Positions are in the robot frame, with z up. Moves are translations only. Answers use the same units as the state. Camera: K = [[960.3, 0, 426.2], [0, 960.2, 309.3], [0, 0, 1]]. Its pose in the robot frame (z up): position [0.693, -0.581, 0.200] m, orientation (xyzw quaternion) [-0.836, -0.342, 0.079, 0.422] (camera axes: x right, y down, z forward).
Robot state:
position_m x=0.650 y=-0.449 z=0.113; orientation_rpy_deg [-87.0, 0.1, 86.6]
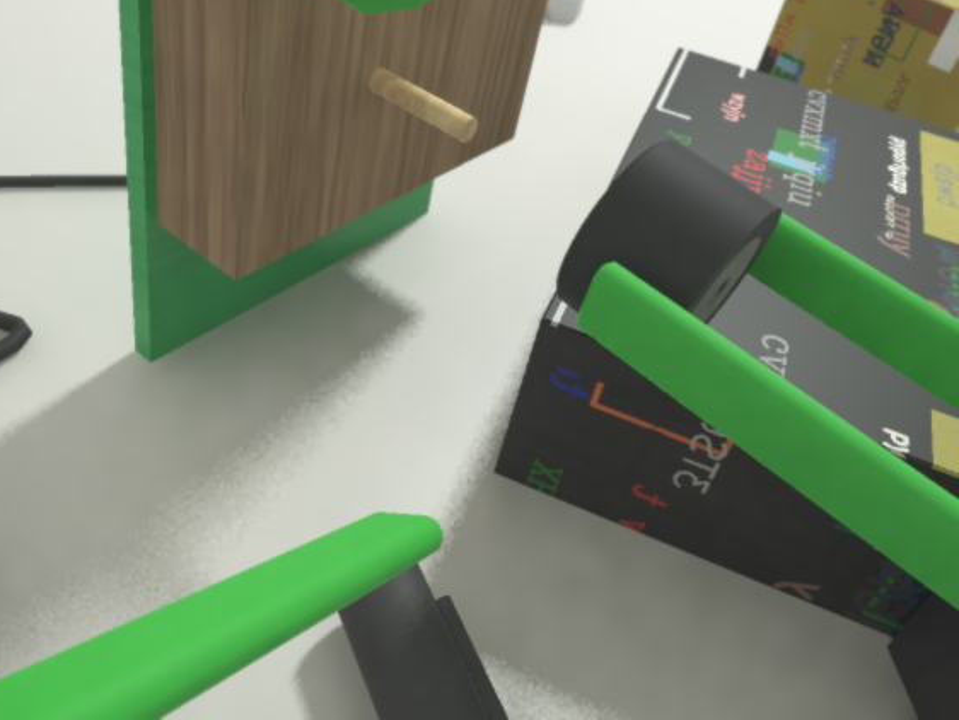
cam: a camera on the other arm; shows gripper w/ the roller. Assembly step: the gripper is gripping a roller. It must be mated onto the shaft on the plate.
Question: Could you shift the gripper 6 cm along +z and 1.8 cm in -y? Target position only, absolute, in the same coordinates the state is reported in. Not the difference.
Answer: x=0.650 y=-0.467 z=0.173
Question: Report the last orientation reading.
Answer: [-87.0, 0.1, 86.6]
